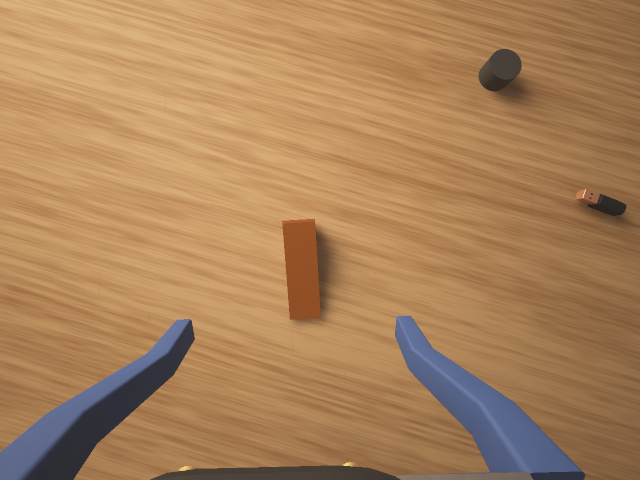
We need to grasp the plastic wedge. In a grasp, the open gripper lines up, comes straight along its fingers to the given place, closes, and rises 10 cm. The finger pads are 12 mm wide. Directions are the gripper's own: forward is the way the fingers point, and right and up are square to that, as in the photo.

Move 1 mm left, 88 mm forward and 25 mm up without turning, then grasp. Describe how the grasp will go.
It's held firmly, and lifts cleanly.

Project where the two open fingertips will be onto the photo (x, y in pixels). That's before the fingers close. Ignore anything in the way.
(233, 224) and (364, 223)
